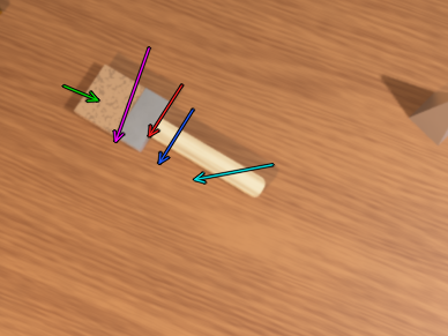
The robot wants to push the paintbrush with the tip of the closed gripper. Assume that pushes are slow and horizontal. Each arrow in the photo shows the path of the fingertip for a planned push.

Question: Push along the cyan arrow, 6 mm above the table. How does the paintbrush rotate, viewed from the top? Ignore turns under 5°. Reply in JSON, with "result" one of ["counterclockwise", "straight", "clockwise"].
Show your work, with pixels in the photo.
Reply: The push goes from (272, 164) to (194, 179).
In the photo, it goes mostly left.
The center of mass is at (155, 127).
The push's line passes below the center of mass.
Pushing left, below the center of mass, turns it clockwise.
Answer: {"result": "clockwise"}
